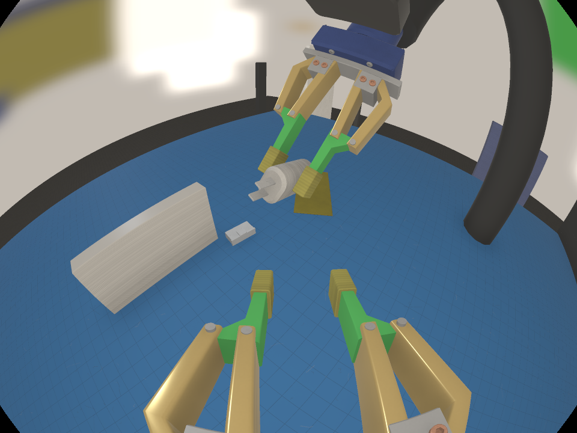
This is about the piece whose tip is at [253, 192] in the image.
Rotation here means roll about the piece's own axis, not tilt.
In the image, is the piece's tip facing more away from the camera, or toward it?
Toward
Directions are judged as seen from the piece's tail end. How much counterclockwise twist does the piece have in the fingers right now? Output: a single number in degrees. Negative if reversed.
15
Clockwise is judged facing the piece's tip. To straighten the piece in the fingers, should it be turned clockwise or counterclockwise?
Counterclockwise
